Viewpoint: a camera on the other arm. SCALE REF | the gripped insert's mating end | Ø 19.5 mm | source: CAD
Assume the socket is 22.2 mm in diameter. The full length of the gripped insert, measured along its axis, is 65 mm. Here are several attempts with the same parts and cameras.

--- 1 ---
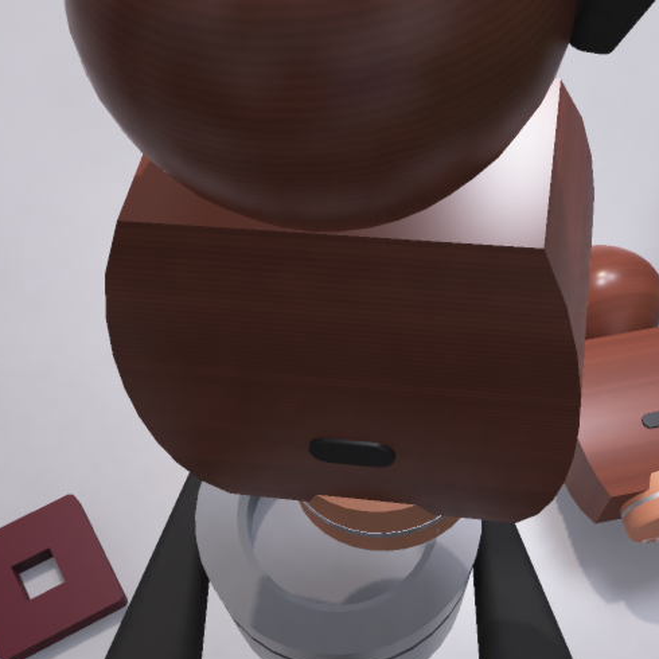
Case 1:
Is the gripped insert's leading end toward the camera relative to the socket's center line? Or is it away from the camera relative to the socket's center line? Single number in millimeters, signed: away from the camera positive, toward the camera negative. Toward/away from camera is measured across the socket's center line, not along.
-1.5
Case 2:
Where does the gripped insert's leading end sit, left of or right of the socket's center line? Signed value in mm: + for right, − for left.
5.6
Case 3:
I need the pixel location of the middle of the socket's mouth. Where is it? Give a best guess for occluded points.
(338, 512)

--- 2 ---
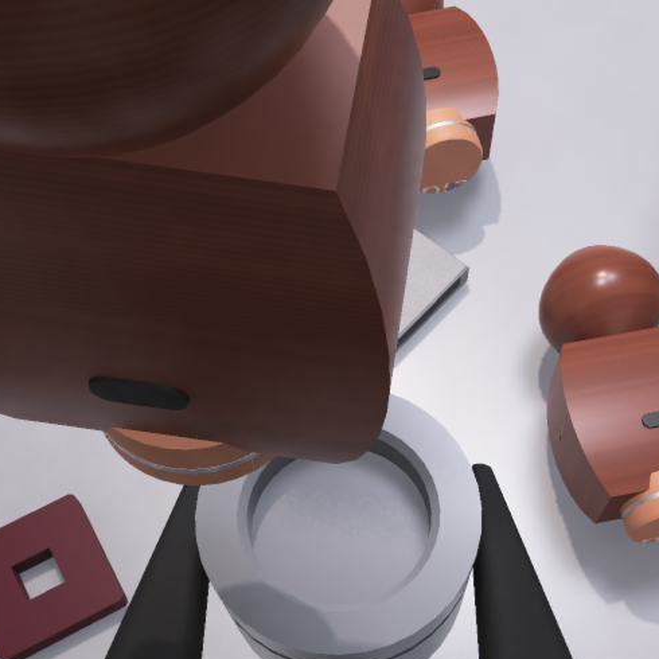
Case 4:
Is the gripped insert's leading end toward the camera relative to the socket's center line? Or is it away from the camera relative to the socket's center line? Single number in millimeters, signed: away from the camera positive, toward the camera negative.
4.7
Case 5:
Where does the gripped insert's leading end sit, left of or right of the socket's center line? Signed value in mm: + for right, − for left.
-10.6
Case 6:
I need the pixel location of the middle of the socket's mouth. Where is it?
(338, 512)
